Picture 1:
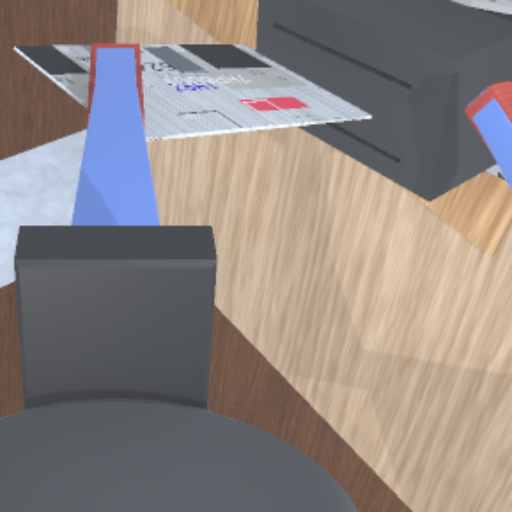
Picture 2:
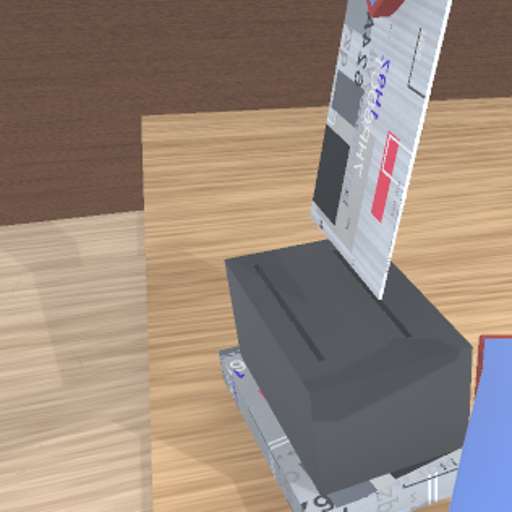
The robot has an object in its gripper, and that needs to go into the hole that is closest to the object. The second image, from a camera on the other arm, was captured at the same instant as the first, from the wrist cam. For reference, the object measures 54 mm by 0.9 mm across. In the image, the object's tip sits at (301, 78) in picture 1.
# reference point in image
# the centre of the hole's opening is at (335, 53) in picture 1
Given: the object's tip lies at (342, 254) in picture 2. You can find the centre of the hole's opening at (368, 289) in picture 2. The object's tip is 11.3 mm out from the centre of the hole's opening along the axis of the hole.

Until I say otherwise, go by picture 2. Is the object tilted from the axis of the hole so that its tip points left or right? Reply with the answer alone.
Left

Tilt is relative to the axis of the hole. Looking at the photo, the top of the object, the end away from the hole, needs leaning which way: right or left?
left

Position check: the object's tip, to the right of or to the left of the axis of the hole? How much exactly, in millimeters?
7 mm left

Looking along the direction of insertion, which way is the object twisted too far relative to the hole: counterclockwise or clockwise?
clockwise

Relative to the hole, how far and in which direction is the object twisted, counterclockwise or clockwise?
It's twisted 1.6° clockwise.

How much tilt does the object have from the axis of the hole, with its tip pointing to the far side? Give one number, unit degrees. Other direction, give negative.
-5.8
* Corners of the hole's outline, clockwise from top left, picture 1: (273, 22), (409, 84), (408, 89), (273, 27)
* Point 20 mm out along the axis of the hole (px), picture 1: (289, 71)
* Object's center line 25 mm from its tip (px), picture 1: (243, 80)
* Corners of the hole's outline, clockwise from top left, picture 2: (331, 250), (336, 249), (411, 334), (405, 336)
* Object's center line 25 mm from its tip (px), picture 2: (360, 168)
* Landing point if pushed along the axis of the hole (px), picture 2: (345, 289)
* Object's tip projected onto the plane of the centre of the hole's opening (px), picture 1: (327, 68)

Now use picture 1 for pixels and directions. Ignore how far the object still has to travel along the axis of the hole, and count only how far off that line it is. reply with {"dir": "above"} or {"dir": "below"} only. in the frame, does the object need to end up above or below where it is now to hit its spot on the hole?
{"dir": "above"}

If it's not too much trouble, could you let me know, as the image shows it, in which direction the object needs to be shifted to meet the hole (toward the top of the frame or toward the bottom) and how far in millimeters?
Toward the top of the frame, 3 mm
